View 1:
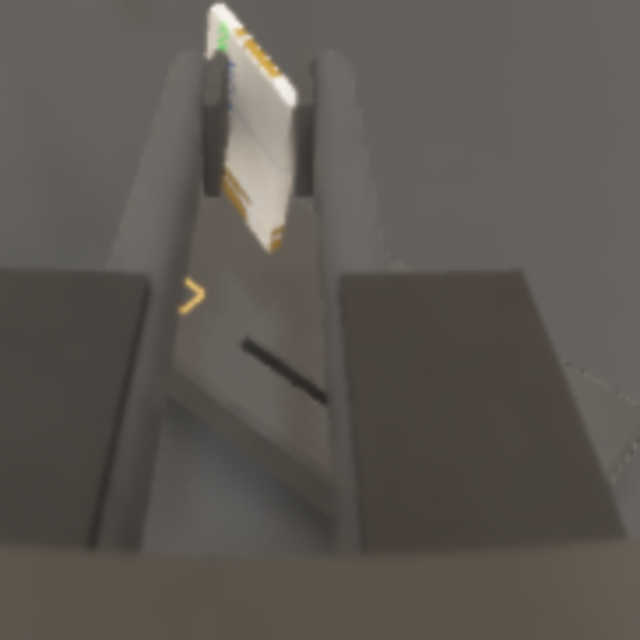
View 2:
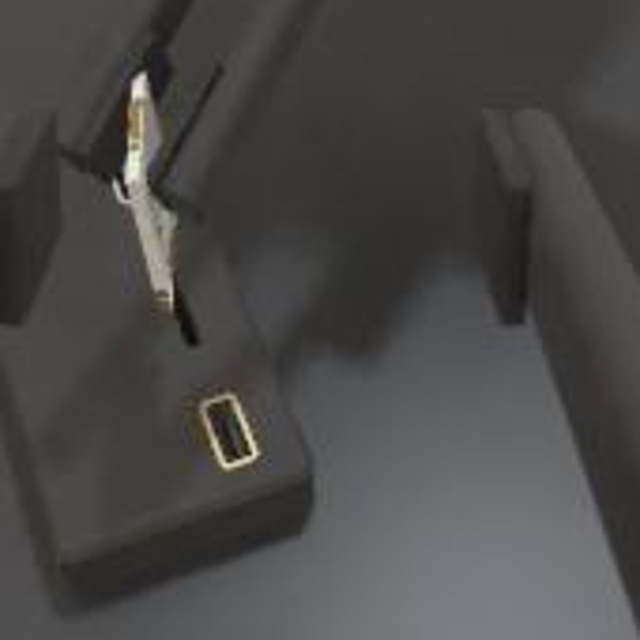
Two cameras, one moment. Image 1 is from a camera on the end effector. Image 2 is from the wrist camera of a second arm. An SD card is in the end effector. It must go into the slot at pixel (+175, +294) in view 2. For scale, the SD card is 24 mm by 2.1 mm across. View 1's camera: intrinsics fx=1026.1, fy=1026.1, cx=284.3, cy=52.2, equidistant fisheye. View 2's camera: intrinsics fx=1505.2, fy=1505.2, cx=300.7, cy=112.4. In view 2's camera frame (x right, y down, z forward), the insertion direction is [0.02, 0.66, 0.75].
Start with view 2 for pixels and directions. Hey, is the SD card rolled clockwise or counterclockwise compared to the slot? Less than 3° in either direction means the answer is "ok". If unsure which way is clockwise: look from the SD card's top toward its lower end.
Clockwise

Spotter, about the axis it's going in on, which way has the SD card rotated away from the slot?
Clockwise

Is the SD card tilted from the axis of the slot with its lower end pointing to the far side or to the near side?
Near side

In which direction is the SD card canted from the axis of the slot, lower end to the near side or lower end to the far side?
Near side

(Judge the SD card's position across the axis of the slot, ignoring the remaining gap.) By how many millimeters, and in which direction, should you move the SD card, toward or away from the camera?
15.9 mm away from the camera

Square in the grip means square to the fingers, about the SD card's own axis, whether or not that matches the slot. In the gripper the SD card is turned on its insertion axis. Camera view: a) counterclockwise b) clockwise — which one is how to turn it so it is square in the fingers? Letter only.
b

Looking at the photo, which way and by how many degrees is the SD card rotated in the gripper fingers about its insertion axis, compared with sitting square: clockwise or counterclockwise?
counterclockwise, 31°
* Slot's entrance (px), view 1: [293, 375]
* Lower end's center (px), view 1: [236, 199]
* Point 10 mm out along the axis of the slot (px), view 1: [294, 343]
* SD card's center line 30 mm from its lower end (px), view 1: [254, 62]
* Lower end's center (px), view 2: [168, 257]
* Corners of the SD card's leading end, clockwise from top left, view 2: [164, 206], [176, 205], [172, 312], [160, 313]
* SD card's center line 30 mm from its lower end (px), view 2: [137, 133]
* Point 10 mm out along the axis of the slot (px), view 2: [170, 264]
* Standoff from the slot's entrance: 33.7 mm
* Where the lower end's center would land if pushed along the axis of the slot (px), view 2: [184, 363]
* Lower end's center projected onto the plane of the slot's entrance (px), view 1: [240, 320]

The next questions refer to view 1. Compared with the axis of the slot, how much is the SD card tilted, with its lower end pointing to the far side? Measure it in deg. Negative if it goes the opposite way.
+2
